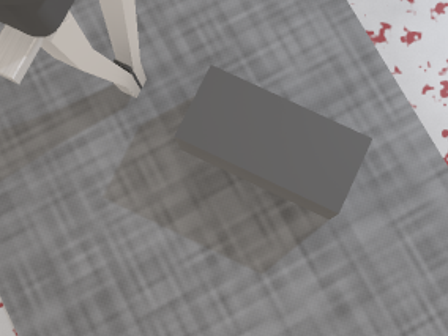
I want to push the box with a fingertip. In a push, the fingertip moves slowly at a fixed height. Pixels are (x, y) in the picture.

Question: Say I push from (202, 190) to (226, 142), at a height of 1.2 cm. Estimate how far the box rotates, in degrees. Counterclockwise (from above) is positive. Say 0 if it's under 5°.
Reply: -20
